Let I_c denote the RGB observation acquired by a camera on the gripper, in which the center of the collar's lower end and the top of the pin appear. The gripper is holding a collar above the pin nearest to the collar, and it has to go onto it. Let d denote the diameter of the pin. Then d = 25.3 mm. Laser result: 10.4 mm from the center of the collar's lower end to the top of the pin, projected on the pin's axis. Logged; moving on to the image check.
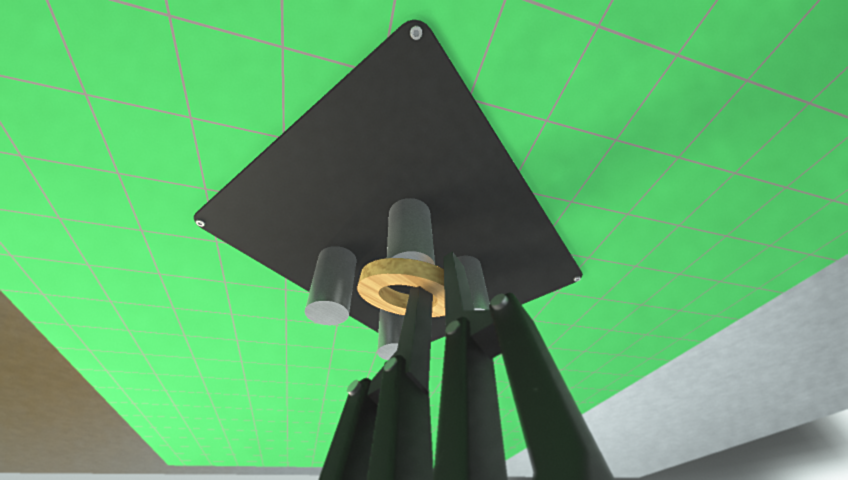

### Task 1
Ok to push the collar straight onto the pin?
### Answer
Not yet. Tilt the collar's tail end 10° to the right and 13° nearer to the camera, pivoting on its leading end. Then push it straight on.
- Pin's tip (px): (410, 268)
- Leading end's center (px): (410, 283)
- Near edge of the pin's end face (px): (410, 251)
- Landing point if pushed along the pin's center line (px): (410, 267)
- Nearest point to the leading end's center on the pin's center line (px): (411, 284)
